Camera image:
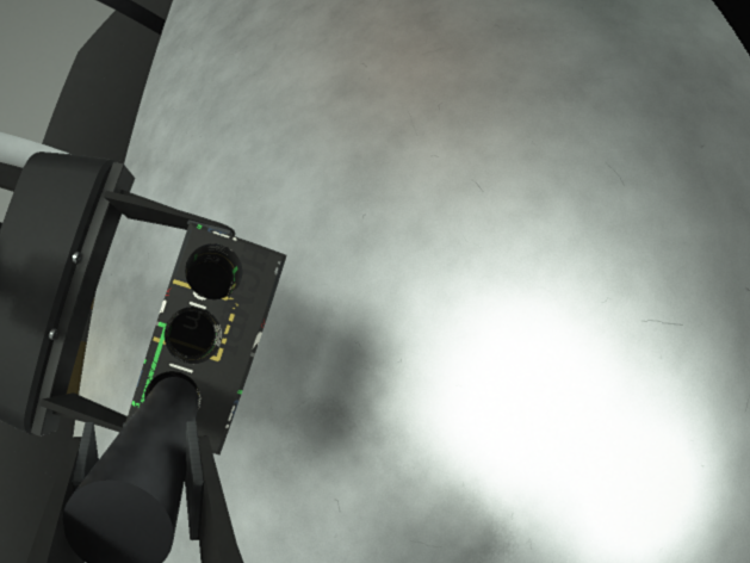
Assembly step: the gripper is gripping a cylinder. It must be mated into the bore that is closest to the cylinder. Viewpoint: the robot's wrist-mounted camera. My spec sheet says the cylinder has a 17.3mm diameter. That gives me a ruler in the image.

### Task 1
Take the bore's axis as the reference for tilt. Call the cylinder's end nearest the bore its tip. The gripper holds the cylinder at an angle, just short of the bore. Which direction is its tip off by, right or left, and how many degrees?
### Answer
Right, 4.1 degrees
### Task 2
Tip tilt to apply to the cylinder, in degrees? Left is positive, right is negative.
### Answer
+4.1°
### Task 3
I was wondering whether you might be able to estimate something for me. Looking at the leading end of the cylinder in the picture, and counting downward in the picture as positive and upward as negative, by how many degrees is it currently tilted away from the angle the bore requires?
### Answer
-2.6°
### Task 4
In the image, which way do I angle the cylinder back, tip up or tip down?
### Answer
Tip down
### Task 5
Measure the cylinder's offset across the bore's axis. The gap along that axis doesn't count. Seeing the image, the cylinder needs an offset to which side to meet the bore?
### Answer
The left
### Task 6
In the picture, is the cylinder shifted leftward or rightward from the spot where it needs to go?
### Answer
It's shifted rightward.
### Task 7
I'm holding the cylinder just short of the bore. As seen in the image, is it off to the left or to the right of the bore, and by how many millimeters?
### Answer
To the right, 1.2 mm
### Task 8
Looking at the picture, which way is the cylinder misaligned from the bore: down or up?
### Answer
Up
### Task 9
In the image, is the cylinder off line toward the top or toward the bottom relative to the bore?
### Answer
Toward the top
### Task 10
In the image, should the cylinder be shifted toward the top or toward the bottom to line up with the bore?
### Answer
Toward the bottom
